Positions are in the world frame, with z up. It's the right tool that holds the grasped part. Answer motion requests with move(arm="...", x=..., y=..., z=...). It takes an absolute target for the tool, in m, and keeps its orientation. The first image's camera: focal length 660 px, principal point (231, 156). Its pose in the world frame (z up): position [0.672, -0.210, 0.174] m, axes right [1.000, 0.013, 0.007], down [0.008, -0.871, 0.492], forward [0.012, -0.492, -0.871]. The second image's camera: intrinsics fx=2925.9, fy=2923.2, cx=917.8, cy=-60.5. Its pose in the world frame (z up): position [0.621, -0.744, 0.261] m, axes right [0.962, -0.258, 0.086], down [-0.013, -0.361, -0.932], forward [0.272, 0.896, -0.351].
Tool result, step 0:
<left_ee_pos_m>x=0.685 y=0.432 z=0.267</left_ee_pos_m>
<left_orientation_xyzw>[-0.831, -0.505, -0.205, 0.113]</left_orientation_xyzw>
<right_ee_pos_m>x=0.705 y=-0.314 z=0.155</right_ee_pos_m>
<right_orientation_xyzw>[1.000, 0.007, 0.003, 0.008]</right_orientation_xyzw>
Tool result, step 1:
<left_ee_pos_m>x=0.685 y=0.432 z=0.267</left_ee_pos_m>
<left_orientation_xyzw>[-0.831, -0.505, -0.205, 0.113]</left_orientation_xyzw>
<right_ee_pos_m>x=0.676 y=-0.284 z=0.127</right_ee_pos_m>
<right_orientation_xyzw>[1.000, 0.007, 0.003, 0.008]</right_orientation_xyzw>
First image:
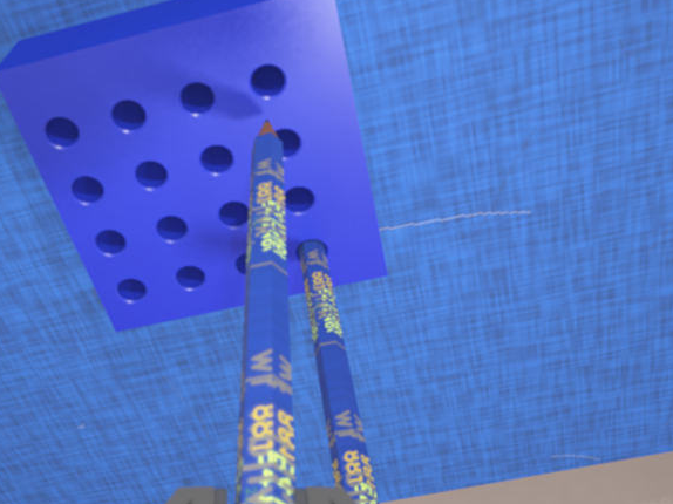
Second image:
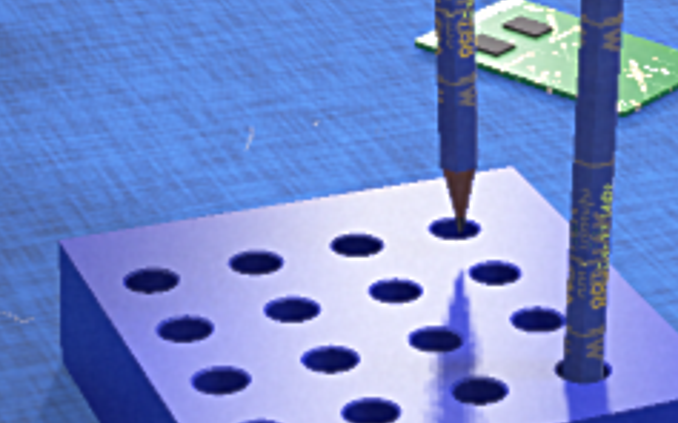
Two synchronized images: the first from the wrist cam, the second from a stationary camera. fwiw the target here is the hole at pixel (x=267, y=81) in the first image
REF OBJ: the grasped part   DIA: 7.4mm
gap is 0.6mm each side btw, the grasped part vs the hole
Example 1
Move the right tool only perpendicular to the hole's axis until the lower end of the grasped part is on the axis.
move(arm="right", x=0.676, y=-0.275, z=0.127)
